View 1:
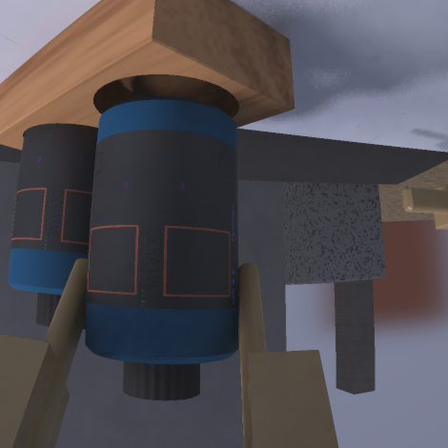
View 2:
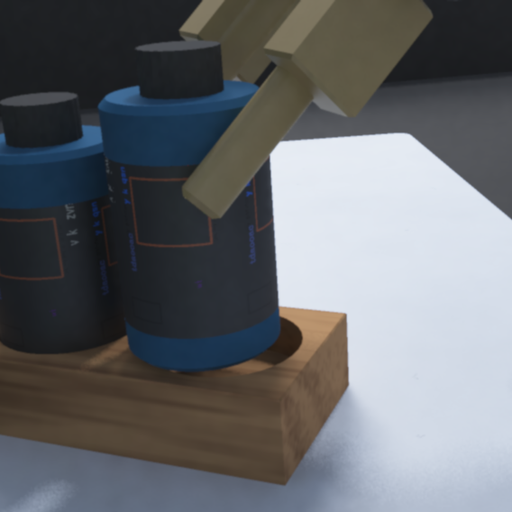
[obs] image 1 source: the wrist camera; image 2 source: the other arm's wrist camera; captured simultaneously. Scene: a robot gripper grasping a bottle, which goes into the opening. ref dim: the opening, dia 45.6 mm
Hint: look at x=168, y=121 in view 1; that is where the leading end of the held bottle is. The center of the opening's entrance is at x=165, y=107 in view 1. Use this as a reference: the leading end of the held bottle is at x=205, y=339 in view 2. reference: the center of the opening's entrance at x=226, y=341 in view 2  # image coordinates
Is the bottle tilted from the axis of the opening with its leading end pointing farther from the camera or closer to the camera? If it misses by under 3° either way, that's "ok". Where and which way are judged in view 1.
ok
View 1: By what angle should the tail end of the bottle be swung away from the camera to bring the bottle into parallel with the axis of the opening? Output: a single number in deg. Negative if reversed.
0
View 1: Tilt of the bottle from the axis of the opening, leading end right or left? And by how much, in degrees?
0°
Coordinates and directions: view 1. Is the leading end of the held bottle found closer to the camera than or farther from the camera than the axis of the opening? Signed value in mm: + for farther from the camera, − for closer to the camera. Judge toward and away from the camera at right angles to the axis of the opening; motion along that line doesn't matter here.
+6
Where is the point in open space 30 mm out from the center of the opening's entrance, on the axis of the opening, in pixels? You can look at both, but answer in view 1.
x=161, y=202
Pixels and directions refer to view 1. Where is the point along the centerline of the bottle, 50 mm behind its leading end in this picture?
x=162, y=279
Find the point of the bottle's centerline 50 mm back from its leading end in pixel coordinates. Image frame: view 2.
x=189, y=174
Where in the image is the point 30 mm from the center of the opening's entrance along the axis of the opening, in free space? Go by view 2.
x=218, y=246
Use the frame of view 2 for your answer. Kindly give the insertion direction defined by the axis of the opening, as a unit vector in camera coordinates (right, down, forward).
[0.04, 0.94, 0.35]
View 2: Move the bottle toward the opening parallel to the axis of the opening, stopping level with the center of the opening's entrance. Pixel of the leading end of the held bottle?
x=206, y=346
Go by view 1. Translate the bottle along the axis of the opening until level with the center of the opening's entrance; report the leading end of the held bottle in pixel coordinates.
x=168, y=115
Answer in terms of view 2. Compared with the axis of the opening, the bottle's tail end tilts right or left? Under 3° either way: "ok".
ok
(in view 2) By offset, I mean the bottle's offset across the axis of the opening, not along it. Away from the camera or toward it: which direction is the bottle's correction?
Away from the camera.
